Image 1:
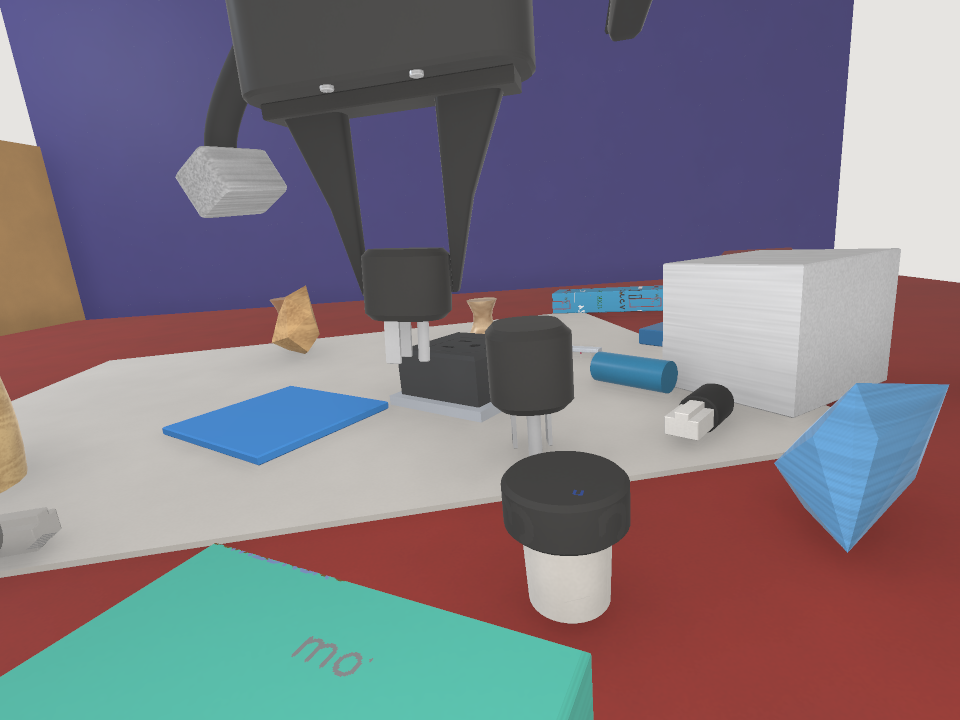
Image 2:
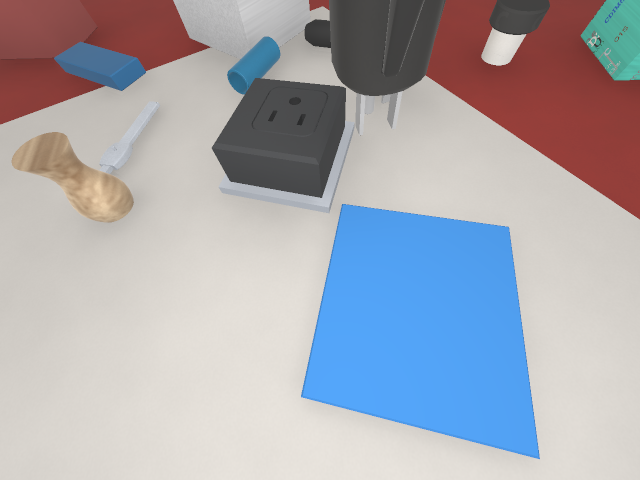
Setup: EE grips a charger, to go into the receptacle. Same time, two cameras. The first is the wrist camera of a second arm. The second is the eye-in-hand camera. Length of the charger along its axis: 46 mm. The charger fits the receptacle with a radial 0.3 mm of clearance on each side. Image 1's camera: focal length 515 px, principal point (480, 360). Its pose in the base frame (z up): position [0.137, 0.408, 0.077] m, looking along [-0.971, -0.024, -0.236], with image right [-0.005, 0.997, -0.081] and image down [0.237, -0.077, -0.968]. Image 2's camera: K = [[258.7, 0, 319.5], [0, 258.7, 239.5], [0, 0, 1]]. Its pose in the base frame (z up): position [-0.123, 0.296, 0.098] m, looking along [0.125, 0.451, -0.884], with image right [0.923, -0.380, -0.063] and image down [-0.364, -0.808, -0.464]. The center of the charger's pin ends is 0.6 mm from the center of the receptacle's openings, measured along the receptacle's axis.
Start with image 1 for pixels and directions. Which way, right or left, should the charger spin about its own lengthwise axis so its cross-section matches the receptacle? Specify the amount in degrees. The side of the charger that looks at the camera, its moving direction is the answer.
left, 25°

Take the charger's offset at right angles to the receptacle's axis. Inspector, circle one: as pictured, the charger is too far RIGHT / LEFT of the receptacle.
Left

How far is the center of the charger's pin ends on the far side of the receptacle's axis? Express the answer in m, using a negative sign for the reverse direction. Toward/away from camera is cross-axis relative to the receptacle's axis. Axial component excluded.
-0.024

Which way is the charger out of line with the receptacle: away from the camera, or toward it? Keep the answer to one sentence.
It is out of line toward the camera.

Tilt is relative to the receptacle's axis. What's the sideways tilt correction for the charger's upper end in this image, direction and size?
Left, 4°

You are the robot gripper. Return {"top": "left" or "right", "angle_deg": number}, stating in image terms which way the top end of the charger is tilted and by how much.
{"top": "right", "angle_deg": 4}
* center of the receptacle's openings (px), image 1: (465, 344)
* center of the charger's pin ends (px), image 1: (411, 360)
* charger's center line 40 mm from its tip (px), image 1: (406, 264)
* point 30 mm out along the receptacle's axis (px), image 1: (459, 280)
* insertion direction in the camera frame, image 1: [0.08, 0.97, 0.24]
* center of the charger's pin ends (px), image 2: (371, 120)
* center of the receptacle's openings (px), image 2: (290, 109)
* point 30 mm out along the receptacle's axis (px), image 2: (275, 25)
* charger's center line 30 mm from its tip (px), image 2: (379, 29)
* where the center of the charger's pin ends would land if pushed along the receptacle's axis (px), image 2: (371, 121)
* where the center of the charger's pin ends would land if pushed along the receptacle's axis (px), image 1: (411, 361)
